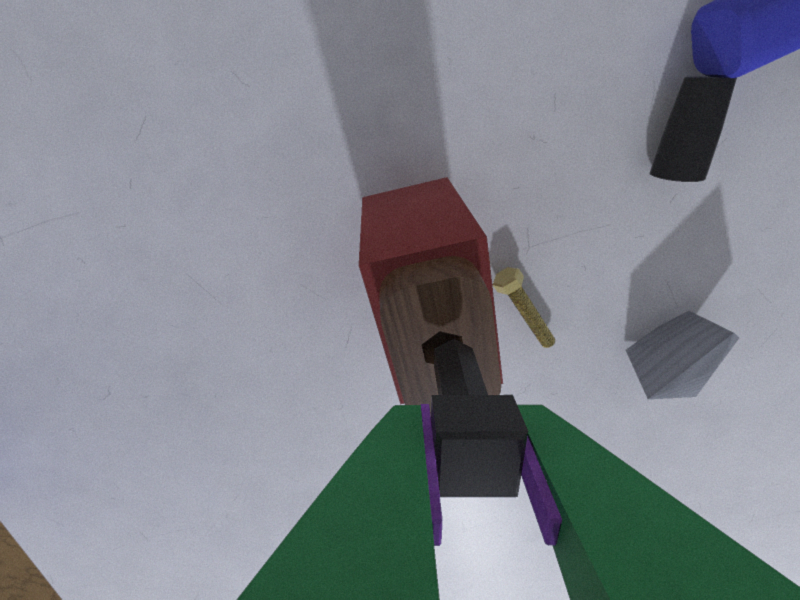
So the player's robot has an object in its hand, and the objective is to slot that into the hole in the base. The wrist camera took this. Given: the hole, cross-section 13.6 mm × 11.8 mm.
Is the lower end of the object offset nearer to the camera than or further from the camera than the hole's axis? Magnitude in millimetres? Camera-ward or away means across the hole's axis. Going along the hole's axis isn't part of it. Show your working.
Tip at [452, 356], hole at [443, 349]
Gap along the axis ≈ 5.3 mm
Pushed straight in, it lands at [449, 344]
Its miss has a component of 3.2 px nearer to the camera
Scale that way ≈ 2.71 px/mm
Offset = 3.2 / 2.71 = 1.2 mm
Answer: 1.2 mm nearer

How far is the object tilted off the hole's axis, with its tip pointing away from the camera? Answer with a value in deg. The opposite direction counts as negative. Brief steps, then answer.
If it were straight, the object would be seen about 41° from end-on
It's seen about 33° from end-on
Its back end leans 41 - 33 = 8° nearer to the camera, so its tip points further from the camera
Answer: 8

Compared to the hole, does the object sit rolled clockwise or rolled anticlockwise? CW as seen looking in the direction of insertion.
Clockwise
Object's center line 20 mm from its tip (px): [464, 403]
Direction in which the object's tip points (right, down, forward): [0.01, -0.40, 0.92]
